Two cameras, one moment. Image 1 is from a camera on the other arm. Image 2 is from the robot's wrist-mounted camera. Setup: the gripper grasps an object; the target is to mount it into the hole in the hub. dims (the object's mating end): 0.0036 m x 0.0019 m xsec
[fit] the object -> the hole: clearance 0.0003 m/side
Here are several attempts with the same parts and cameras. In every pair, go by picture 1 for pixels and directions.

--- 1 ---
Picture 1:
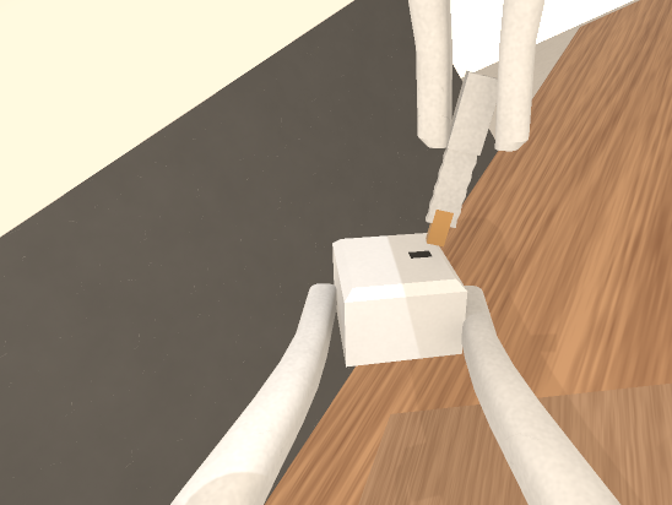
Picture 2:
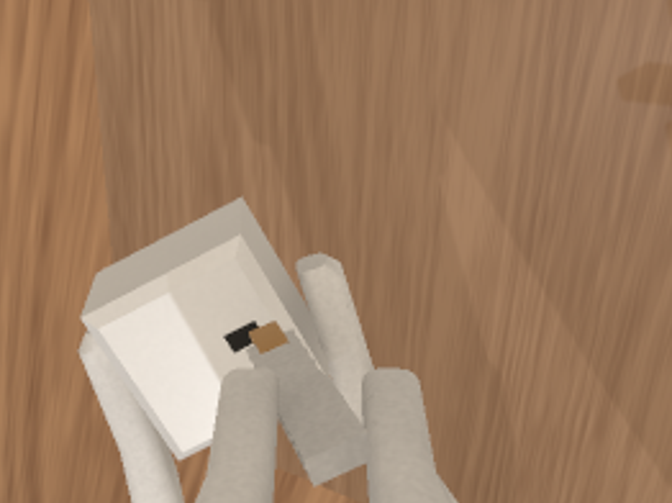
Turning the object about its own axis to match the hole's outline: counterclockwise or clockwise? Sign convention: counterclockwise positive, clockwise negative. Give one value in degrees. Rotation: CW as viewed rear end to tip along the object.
9
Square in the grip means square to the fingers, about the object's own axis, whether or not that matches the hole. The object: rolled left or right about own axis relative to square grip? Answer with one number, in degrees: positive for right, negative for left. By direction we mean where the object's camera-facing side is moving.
20
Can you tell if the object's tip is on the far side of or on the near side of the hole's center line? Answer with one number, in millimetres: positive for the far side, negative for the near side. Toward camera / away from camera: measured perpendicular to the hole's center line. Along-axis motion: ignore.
1
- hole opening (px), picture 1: (420, 254)
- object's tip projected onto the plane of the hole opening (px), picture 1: (433, 252)
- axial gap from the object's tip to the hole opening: 2 mm

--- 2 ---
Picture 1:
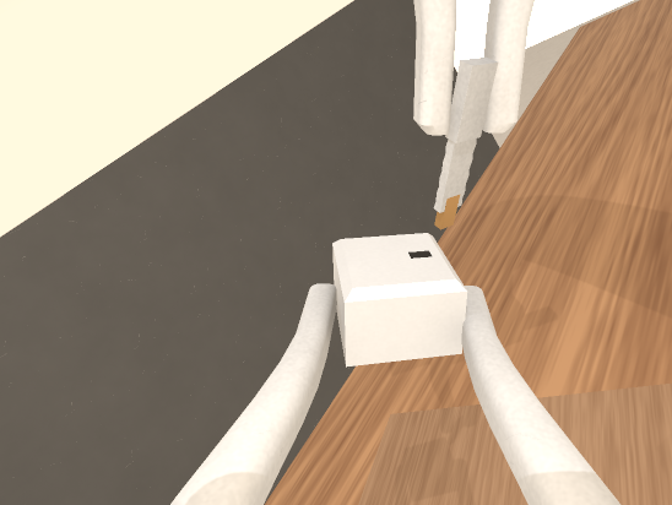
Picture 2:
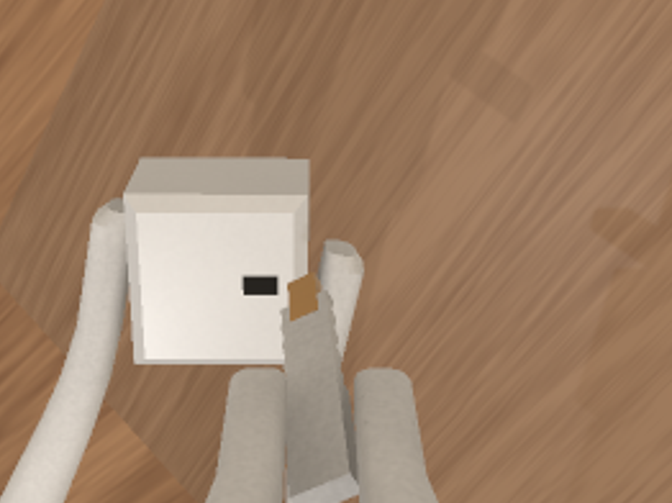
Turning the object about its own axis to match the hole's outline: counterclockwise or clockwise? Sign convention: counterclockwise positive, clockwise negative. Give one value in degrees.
-27
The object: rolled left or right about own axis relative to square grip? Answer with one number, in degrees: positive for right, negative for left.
27
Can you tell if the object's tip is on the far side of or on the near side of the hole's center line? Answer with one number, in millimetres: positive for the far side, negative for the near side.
4
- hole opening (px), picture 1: (420, 254)
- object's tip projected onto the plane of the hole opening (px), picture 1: (442, 246)
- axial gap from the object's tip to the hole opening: 5 mm

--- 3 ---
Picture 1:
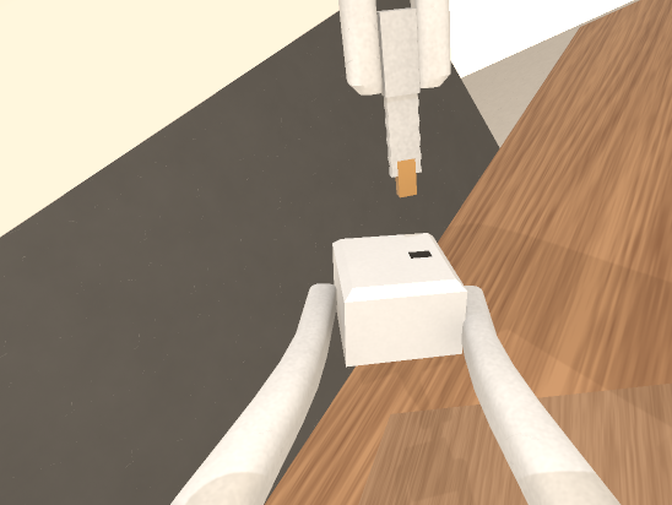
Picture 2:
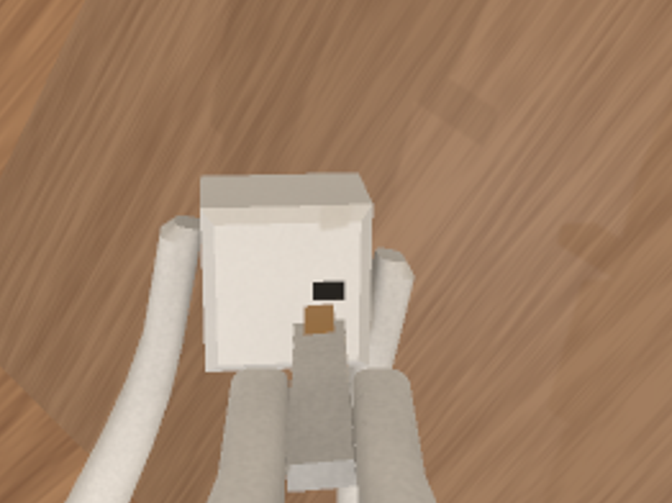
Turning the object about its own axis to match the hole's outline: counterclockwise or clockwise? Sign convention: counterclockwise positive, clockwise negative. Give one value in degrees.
-6
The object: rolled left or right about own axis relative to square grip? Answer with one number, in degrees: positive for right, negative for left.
6
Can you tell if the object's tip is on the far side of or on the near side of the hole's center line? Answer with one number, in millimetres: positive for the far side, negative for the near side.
2
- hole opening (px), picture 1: (420, 254)
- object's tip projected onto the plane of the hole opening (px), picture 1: (405, 249)
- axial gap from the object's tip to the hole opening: 12 mm

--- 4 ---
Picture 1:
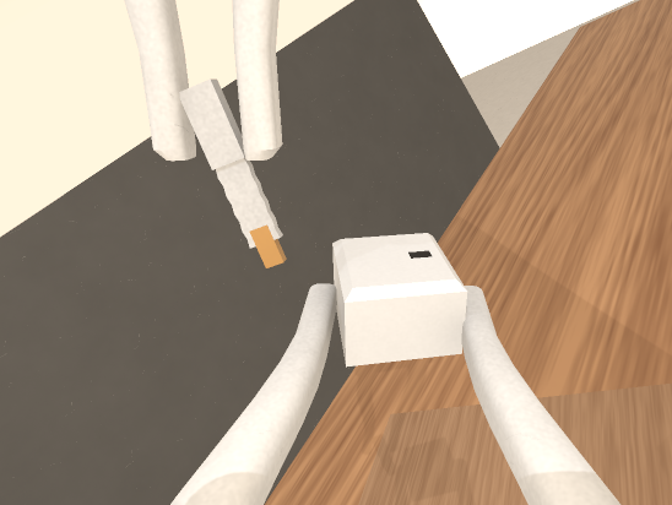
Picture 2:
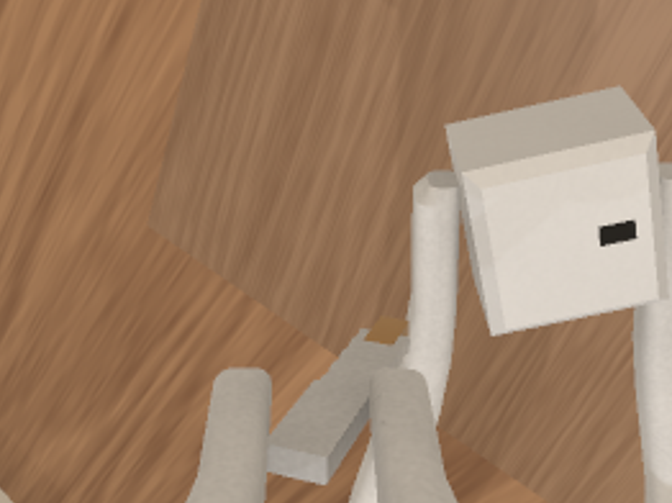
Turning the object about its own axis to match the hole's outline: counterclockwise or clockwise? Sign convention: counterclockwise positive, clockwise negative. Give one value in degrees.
14
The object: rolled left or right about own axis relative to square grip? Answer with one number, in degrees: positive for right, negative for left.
-2
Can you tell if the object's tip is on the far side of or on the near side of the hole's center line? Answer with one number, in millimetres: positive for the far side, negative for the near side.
-8
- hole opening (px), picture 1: (420, 254)
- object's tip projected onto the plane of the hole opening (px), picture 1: (277, 277)
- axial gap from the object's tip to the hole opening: 3 mm
